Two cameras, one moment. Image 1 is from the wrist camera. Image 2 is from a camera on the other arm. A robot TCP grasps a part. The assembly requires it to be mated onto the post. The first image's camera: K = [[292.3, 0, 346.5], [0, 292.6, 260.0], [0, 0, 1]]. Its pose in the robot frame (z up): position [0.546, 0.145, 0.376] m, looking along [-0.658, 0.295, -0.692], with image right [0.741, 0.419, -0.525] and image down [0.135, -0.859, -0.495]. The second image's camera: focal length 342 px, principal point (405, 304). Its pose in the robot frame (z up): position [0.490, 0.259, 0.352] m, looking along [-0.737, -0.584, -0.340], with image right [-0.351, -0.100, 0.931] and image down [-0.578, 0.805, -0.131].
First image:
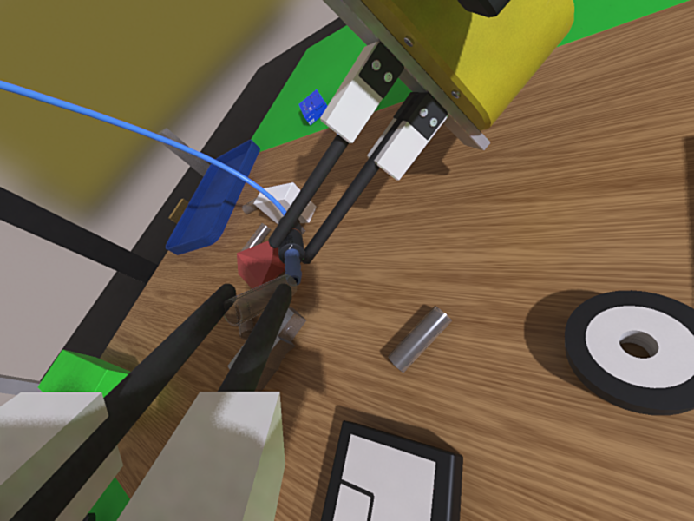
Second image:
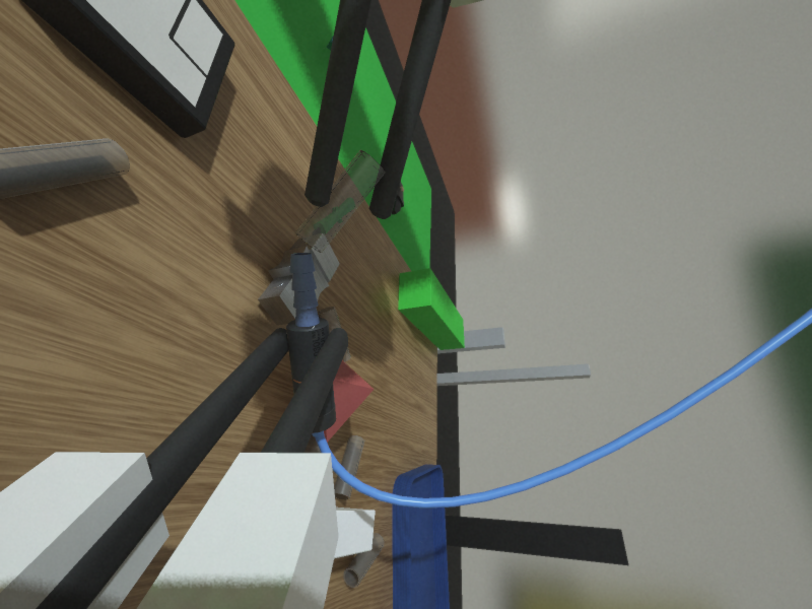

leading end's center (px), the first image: (288, 285)
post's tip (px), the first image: (294, 280)
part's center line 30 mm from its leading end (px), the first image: (247, 305)
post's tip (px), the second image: (301, 253)
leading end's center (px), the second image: (308, 243)
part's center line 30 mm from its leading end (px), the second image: (357, 180)
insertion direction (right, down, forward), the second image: [0.01, 0.96, 0.28]
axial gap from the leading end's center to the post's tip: 3.9 mm
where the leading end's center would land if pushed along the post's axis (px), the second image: (309, 253)
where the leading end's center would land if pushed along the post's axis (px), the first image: (288, 280)

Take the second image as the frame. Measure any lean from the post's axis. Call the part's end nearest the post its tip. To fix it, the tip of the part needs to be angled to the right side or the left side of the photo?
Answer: It needs to be angled to the right side.

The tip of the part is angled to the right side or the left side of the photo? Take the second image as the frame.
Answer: It is angled to the left side.

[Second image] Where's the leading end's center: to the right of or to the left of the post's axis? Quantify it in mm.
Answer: right, 3.1 mm

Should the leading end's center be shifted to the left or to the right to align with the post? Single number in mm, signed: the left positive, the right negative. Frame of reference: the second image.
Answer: 3.1

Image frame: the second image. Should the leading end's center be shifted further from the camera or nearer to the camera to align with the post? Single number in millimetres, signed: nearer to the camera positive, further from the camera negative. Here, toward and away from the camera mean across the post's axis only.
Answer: 0.7

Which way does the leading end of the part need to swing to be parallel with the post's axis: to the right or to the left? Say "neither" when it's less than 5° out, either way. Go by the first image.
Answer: left

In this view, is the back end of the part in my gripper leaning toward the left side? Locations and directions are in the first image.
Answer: Yes
